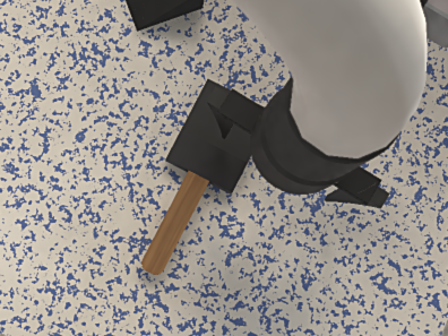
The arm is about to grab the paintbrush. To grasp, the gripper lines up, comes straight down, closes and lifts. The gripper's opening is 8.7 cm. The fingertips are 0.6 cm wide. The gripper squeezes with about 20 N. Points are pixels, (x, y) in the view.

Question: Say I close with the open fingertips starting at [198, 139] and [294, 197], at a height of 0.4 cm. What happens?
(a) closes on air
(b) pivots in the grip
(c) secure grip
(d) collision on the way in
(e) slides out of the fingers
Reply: d
